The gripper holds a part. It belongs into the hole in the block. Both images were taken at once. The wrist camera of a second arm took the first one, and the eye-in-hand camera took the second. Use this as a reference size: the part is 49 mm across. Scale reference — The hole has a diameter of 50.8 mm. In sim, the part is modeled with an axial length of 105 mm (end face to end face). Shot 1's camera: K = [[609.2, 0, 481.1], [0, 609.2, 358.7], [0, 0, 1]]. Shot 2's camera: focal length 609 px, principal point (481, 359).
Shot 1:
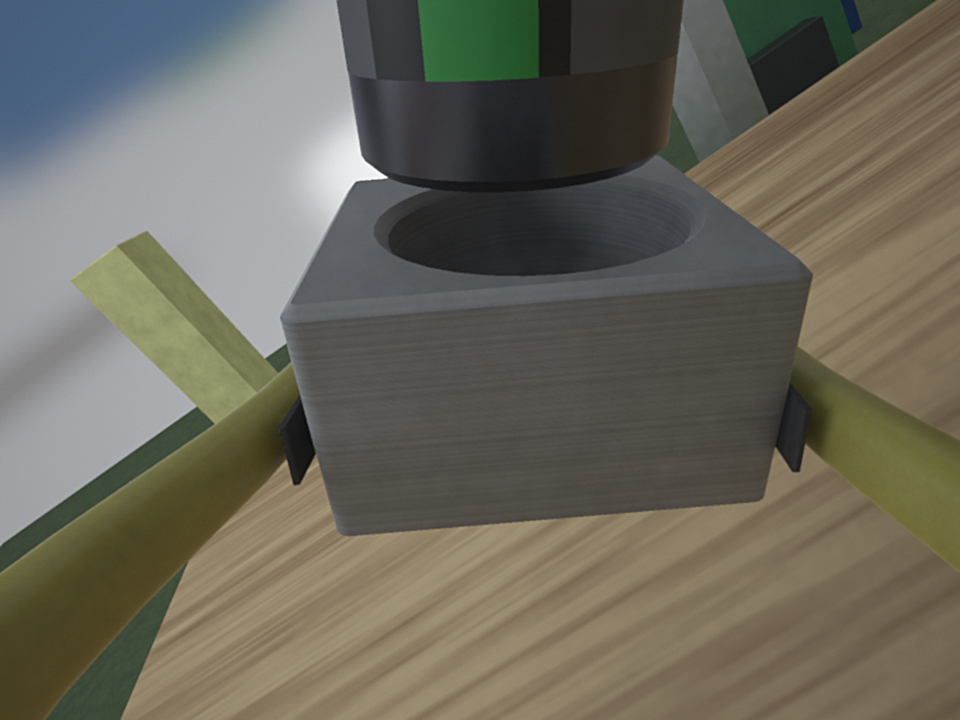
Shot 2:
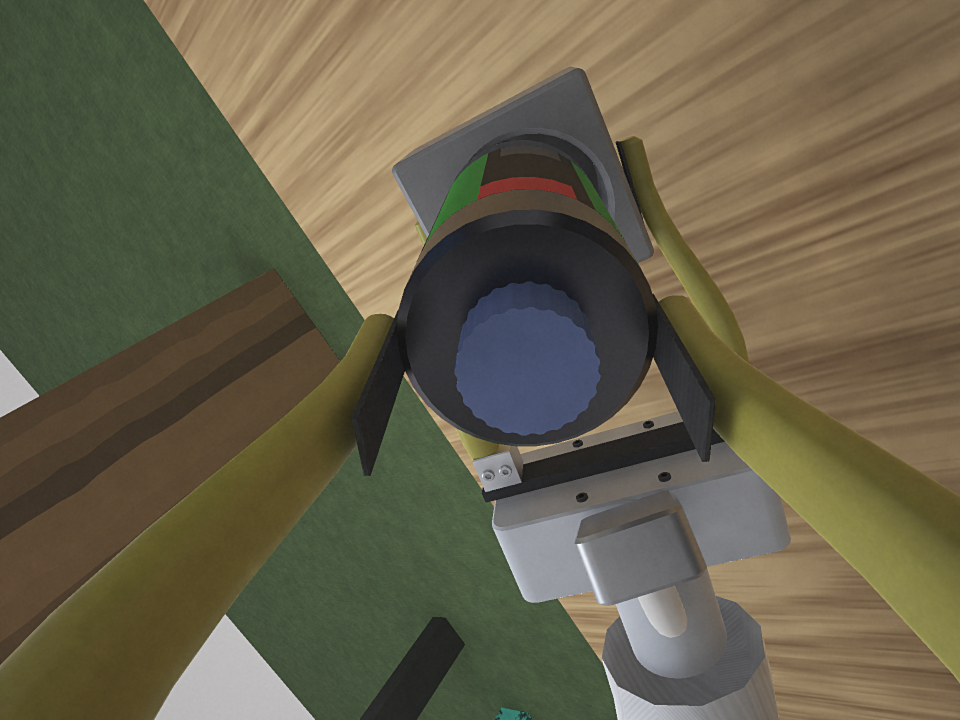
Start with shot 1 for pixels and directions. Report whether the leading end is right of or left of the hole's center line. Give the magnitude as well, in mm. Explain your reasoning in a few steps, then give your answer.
Leading end at (512, 151), hole at (535, 212)
Gap along the axis ≈ 9.7 mm
Pushed straight in, it lands at (515, 209)
Its miss has a component of 20.2 px left
Scale that way ≈ 5.87 px/mm
Offset = 20.2 / 5.87 = 3.4 mm
Final answer: left, 3.4 mm
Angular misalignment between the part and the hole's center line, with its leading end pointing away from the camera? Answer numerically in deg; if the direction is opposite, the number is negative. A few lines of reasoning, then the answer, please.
Leading end at (512, 151)
10 mm back along its center line: (510, 85)
If it were straight, that would be at (509, 85)
The difference has a component of 0.2 px toward the camera
At about 0.81 px/mm, that's 0.2 / 0.81 = 0.2 mm
Its rear end leans asin(0.2 / 10) = 1° that way, so its leading end points away from the camera
Final answer: 1
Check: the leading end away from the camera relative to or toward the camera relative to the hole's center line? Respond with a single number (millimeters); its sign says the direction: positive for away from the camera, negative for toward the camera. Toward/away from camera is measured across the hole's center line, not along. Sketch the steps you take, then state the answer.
Shot 1: leading end at (512, 151), hole at (535, 212)
Shot 2: leading end at (520, 219), hole at (532, 214)
Let g be the gap along the axis, d the offset away from shot 1's camera, and s the offset to the right in shot 1
s ≈ -3.4 mm
In shot 1 it looks 9.8 mm out along the axis: 0.95 g + 0.3 d + 0.01 s = 9.8
In shot 2 it looks 1.4 mm out along the axis: 0.22 g - 0.93 d - 0.29 s = 1.4
Solving: g = 9.8 mm, d = 1.9 mm
Final answer: 1.9
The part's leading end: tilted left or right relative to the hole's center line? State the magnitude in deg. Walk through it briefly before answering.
Leading end at (512, 151)
10 mm back along its center line: (510, 85)
If it were straight, that would be at (509, 85)
The difference has a component of 1.1 px right
At about 6.43 px/mm, that's 1.1 / 6.43 = 0.2 mm
Its rear end leans asin(0.2 / 10) = 1° that way, so its leading end points left
Final answer: left, 1 deg
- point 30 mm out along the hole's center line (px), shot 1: (530, 8)
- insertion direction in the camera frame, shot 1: [0.07, 0.86, 0.51]
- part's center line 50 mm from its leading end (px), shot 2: (522, 269)
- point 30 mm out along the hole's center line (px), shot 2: (533, 237)
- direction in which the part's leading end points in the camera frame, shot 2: [0.05, -0.45, 0.89]
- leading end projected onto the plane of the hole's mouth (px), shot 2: (520, 212)
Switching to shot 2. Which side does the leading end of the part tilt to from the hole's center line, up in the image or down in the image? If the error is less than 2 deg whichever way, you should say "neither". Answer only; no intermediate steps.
neither
